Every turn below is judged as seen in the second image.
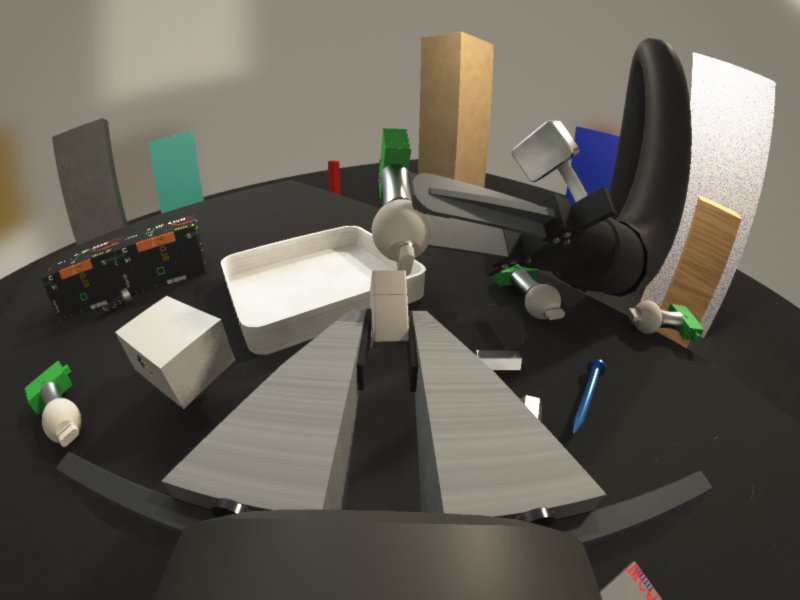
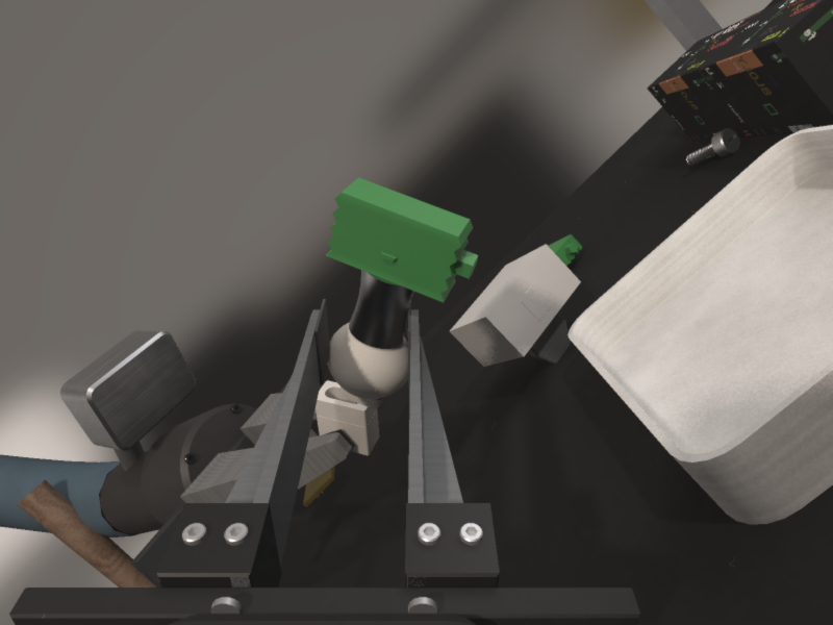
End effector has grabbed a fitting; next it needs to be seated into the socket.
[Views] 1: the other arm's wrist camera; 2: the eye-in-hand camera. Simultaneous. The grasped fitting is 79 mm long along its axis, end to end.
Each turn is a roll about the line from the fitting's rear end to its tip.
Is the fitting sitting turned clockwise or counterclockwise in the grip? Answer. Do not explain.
Clockwise

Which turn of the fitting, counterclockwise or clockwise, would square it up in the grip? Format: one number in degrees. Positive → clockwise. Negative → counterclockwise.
-20
